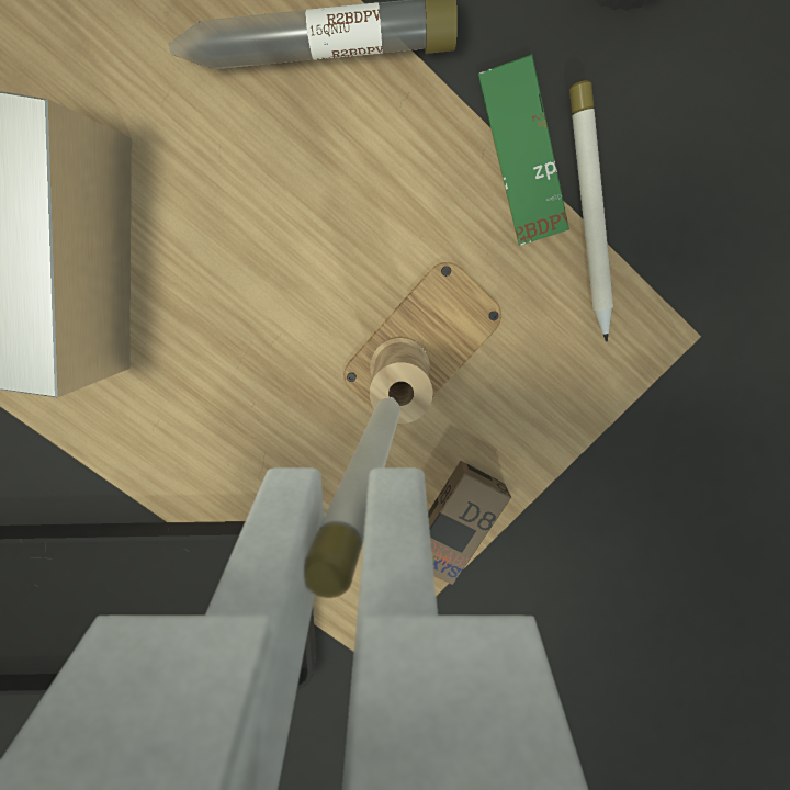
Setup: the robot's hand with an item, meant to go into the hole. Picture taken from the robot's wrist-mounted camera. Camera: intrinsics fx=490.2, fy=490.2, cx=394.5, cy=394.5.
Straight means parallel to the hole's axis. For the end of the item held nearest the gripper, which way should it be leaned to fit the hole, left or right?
right
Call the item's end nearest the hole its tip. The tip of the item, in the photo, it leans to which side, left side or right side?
right
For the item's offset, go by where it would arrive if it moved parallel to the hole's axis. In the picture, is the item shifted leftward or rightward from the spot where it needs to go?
It's shifted leftward.
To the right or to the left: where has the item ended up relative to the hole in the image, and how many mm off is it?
To the left, 3.1 mm
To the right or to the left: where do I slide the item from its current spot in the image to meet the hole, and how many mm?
To the right, 3.1 mm
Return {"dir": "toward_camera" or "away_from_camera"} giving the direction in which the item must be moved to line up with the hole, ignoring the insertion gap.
{"dir": "toward_camera"}
